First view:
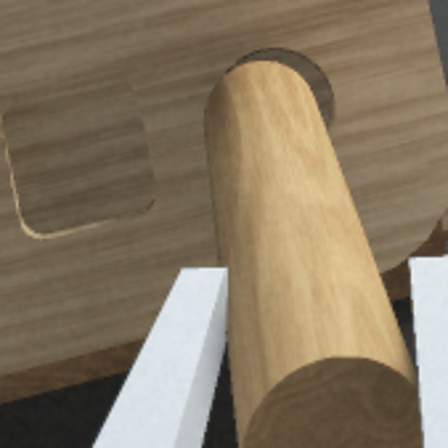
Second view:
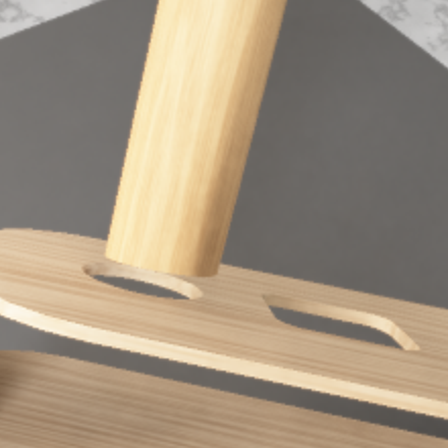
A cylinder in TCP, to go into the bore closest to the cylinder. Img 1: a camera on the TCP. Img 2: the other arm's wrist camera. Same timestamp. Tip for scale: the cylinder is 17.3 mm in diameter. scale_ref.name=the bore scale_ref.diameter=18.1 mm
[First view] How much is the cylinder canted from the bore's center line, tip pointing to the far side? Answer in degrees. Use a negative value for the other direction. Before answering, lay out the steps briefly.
If it were straight, the cylinder would be seen about 17° from end-on
It's seen about 20° from end-on
Its back end leans 20 - 17 = 3° to the far side, so its tip points to the near side
Answer: -3

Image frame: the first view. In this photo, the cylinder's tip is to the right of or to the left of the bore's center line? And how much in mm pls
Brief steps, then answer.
Tip at x=260, y=118, bore at x=273, y=111
Gap along the axis ≈ 3.2 mm
Pushed straight in, it lands at x=259, y=111
Its miss has a component of 13.8 px left
Scale that way ≈ 6.53 px/mm
Offset = 13.8 / 6.53 = 2.1 mm
Answer: left, 2.1 mm

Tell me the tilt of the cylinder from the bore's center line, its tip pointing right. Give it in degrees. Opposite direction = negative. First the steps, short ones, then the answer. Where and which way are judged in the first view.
Tip at x=260, y=118
50 mm back along its center line: x=297, y=277
If it were straight, that would be at x=276, y=255
The difference has a component of 18.7 px right
At about 8.94 px/mm, that's 18.7 / 8.94 = 2.1 mm
Its back end leans asin(2.1 / 50) = 2° that way, so its tip points left
Answer: -2
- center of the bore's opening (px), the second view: x=141, y=280
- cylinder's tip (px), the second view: x=160, y=264
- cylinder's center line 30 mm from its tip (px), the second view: x=208, y=59
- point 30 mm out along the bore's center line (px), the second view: x=196, y=81
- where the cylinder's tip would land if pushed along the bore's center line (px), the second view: x=155, y=283

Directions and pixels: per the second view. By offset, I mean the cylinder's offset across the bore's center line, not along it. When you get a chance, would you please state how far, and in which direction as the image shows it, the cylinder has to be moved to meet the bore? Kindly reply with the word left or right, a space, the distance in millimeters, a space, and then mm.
left 2.1 mm
